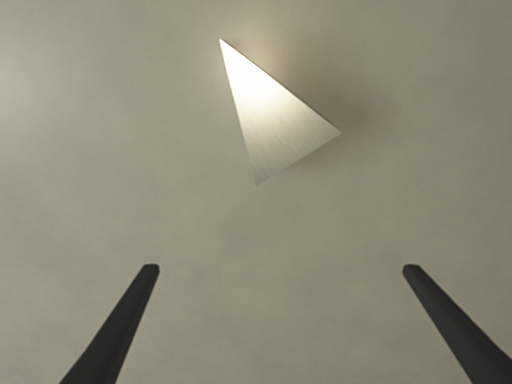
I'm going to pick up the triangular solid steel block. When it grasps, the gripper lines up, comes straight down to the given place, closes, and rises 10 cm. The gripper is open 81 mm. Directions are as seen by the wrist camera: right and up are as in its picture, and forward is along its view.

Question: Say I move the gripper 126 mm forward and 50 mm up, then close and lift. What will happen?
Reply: It slips out of the fingers as they lift.

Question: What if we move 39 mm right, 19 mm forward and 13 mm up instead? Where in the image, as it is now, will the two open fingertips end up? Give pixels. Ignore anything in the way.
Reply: (273, 224) and (478, 224)
